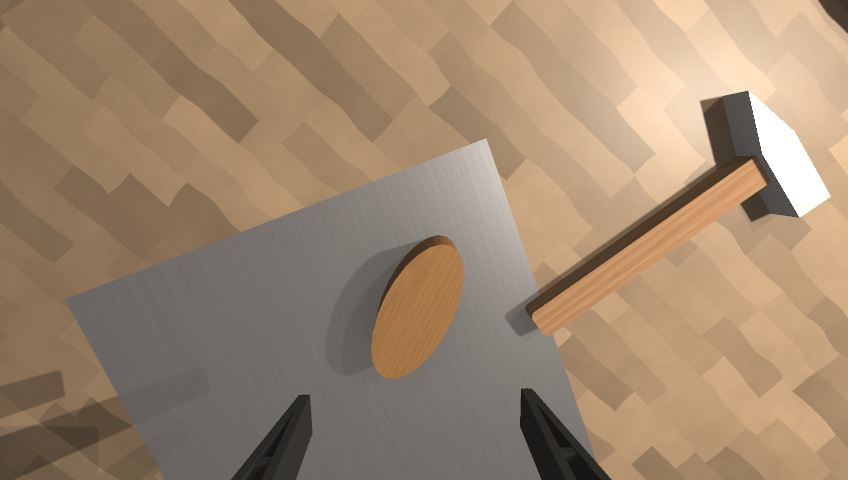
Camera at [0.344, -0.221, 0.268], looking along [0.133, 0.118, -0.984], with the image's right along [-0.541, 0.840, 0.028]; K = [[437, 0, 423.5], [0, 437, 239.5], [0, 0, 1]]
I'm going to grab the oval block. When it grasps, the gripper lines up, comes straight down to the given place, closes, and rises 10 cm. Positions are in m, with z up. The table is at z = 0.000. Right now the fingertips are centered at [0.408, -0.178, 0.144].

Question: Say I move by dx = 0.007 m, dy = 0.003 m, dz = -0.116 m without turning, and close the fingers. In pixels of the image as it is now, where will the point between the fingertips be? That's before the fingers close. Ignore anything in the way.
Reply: [412, 310]

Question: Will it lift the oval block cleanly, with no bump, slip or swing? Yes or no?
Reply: Yes
